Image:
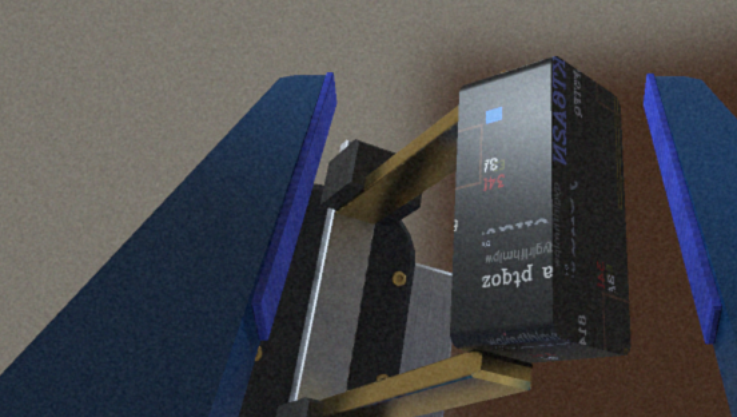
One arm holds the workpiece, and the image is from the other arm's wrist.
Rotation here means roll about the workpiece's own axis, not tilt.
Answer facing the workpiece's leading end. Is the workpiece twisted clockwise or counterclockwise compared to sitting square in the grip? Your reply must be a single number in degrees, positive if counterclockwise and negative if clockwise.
7
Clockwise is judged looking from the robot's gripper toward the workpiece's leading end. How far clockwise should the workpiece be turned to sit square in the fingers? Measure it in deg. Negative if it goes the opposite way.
-7
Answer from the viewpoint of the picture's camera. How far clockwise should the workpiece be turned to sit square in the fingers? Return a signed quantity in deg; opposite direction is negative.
7
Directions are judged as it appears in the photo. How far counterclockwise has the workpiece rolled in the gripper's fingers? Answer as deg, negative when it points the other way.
7
